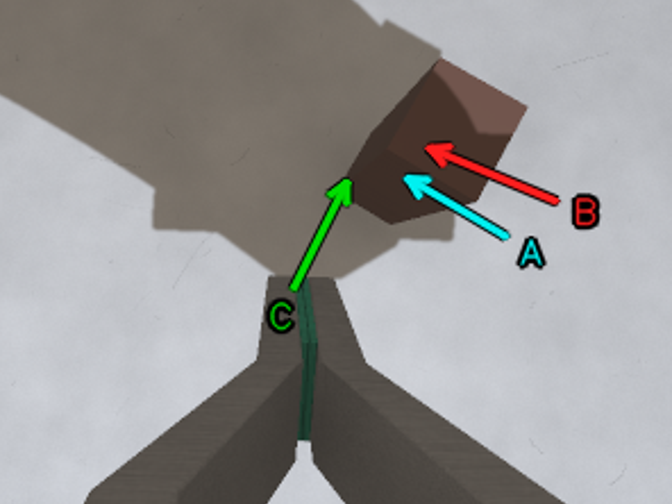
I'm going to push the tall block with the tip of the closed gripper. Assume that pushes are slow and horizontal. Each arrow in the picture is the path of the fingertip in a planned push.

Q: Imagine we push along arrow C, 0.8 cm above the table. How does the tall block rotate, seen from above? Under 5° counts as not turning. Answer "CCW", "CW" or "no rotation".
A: CW
